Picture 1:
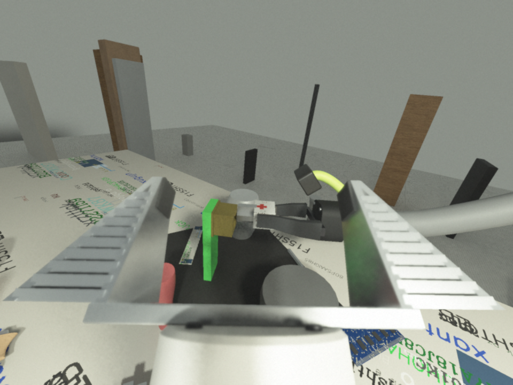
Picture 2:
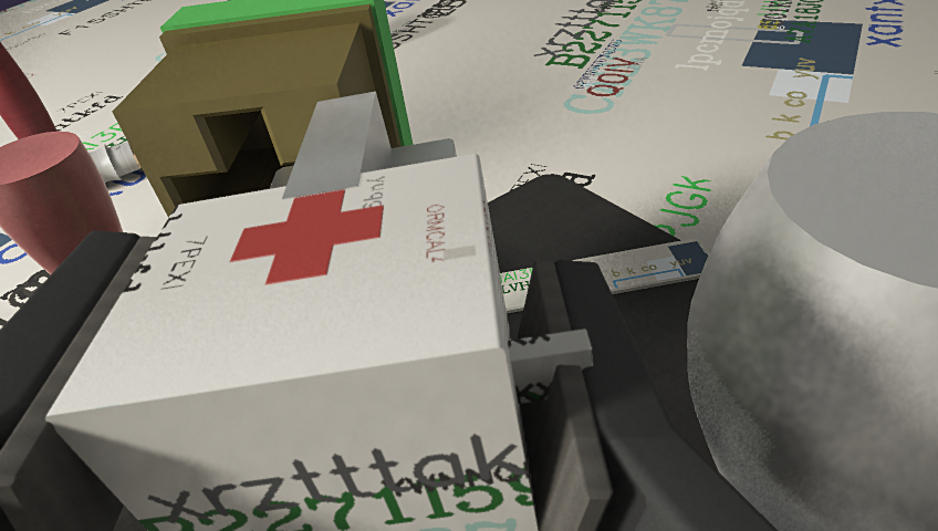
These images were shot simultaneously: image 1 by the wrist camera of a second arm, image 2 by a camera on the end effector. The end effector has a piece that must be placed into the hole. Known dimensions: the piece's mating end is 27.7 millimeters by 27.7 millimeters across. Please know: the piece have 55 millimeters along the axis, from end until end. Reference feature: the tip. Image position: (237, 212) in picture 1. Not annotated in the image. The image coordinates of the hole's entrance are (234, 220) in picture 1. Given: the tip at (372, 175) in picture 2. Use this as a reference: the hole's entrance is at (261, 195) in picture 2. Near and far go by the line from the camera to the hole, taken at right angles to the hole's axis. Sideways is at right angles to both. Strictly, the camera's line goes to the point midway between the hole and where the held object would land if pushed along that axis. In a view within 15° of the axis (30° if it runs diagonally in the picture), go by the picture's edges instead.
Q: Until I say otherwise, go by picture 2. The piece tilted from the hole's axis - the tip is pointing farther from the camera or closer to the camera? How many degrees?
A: Farther, 3.1°
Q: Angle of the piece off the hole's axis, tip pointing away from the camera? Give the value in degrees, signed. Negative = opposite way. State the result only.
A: 3.1
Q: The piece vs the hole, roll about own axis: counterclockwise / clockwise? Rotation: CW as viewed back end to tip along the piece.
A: Counterclockwise
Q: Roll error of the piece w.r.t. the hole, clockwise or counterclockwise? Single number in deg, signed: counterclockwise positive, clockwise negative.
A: 2.4
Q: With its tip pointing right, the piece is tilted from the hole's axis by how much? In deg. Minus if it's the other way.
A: -1.1
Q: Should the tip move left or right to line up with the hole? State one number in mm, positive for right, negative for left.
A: -15
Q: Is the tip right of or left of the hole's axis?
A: Right
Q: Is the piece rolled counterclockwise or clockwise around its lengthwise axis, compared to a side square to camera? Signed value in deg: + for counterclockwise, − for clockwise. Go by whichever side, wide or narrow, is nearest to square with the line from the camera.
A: 22.5
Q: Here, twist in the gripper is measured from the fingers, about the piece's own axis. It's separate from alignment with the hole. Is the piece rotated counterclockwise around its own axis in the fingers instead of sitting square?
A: Yes
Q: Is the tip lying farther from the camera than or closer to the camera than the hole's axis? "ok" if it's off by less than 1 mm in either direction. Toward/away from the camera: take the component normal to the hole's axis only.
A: Closer
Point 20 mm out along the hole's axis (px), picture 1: (248, 222)
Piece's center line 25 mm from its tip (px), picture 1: (254, 213)
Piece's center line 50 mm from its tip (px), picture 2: (331, 437)
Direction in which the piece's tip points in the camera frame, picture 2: [-0.05, -0.61, 0.79]
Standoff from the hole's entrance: 1 mm
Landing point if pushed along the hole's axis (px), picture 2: (372, 172)
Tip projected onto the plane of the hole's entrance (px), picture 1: (237, 212)
